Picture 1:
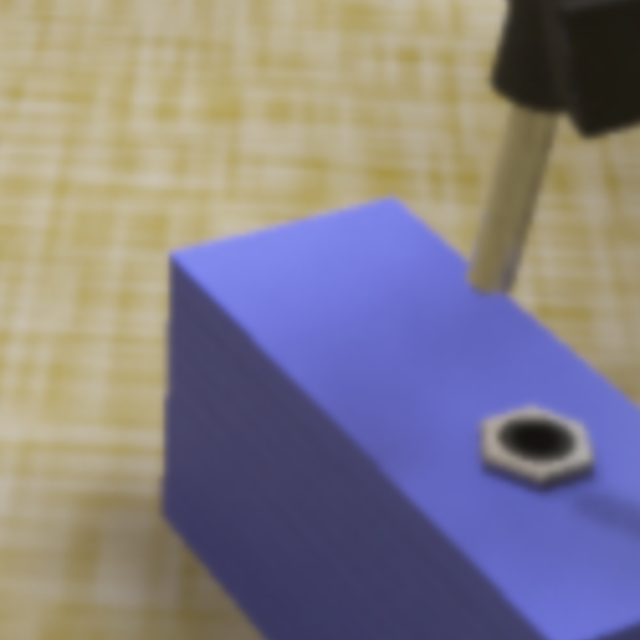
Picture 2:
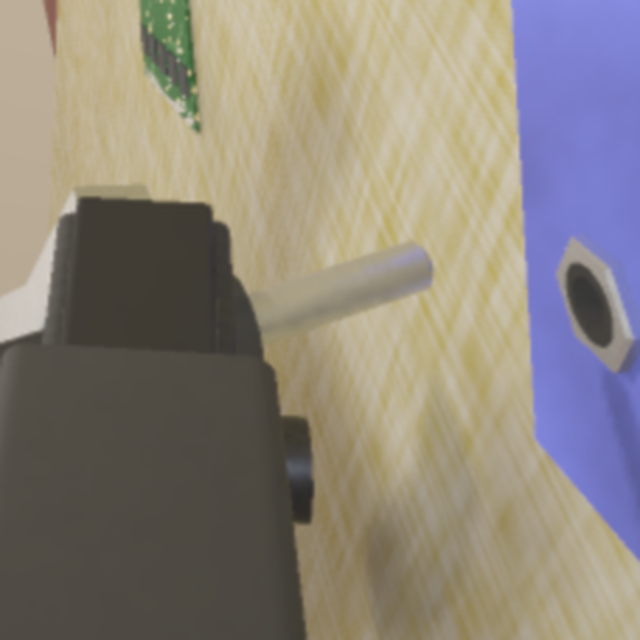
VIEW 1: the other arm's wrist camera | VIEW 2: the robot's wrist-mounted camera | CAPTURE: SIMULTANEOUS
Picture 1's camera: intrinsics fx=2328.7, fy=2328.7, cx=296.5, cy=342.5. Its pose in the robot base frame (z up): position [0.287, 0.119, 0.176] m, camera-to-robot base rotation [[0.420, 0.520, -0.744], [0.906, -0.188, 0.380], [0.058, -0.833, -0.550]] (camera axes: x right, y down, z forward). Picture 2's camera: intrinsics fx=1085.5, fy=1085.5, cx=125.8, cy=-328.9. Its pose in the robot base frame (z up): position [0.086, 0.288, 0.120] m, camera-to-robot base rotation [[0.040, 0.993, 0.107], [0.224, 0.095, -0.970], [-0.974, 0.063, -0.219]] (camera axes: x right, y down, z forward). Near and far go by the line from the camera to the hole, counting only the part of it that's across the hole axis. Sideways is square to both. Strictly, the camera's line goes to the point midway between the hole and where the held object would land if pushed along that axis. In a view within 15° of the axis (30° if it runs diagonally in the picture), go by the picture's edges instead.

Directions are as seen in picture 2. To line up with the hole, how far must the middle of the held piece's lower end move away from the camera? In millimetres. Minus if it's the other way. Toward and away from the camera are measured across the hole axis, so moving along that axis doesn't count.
-0.9
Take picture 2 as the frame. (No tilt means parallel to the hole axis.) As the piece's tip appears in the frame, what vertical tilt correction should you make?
Tip tilted down
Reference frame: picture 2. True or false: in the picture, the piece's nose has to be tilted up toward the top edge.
False
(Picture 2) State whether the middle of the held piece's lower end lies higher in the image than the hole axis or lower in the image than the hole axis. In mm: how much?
higher, 5.5 mm
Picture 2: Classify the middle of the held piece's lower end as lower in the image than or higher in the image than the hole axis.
higher
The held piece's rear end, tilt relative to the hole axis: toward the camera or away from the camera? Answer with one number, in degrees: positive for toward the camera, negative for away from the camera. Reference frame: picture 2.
+5
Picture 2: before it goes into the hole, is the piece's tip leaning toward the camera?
no
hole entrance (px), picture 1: x=536, y=439
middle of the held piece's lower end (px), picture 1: x=488, y=288
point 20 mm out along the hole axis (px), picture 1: x=565, y=234
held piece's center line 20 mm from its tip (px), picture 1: x=546, y=67
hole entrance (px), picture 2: x=589, y=304
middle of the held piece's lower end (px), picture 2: x=424, y=263
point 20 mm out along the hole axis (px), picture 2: x=380, y=349
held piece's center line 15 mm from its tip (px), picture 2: x=273, y=313
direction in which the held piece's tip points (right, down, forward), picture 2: [0.94, -0.10, 0.33]
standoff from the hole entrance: 13.6 mm
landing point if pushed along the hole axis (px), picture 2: x=560, y=236
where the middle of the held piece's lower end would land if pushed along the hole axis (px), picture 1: x=471, y=425
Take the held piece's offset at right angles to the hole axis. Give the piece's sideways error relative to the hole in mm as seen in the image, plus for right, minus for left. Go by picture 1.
-5.6 mm
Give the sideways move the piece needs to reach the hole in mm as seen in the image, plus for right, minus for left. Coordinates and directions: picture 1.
+5.6 mm
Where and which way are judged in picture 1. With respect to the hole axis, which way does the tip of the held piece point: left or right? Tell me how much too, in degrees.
left, 7 deg
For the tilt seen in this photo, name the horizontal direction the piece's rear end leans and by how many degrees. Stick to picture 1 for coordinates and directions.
Right, 7°
